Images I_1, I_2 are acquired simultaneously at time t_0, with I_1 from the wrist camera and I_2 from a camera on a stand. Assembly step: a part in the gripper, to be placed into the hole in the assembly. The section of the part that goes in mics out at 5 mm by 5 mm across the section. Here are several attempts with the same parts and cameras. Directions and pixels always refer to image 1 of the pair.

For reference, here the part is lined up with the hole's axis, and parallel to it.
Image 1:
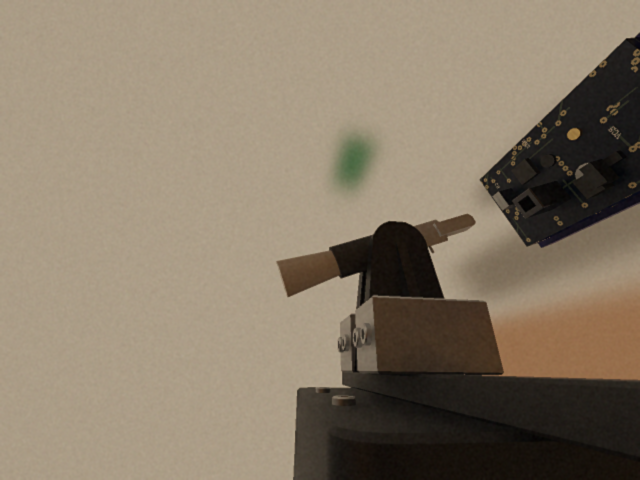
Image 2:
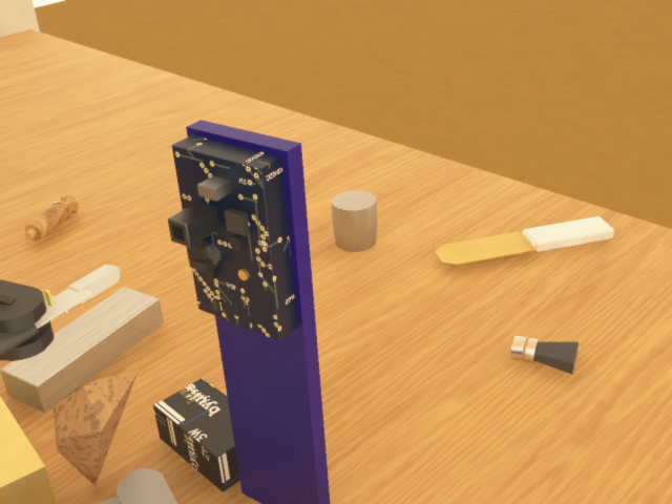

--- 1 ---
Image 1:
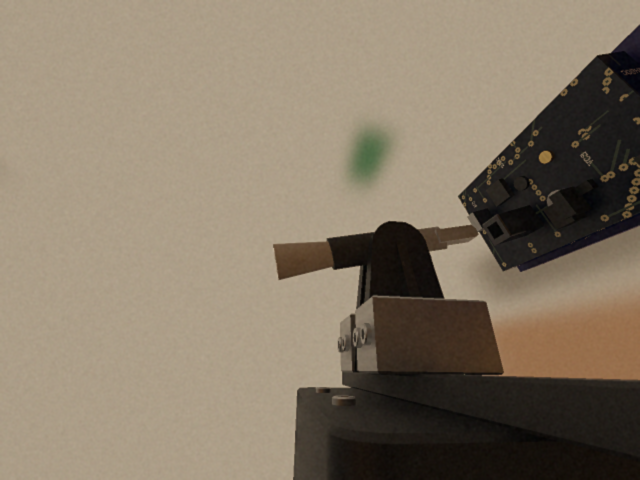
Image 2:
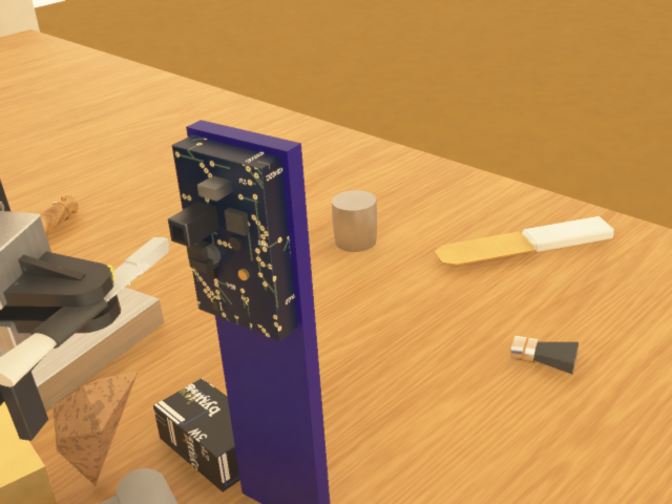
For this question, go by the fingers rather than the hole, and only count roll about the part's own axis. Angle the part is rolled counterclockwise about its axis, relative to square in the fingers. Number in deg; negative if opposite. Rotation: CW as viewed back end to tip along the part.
0
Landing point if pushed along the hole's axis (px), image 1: (491,227)
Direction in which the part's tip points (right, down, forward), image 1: [0.97, -0.13, 0.22]
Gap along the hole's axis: 7.5 mm

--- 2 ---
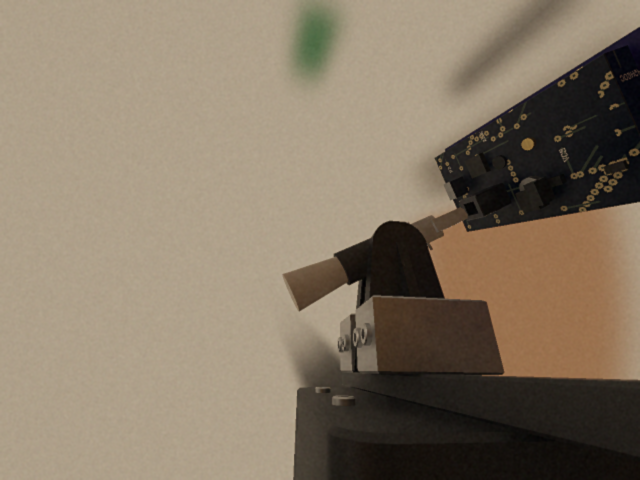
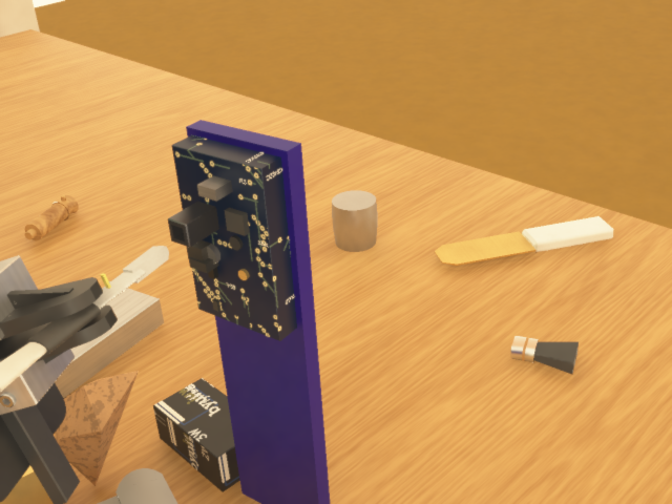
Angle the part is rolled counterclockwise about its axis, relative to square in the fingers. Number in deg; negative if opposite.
-8
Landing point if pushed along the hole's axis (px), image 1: (476,207)
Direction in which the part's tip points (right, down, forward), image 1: [0.87, -0.35, 0.34]
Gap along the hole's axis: 7.0 mm
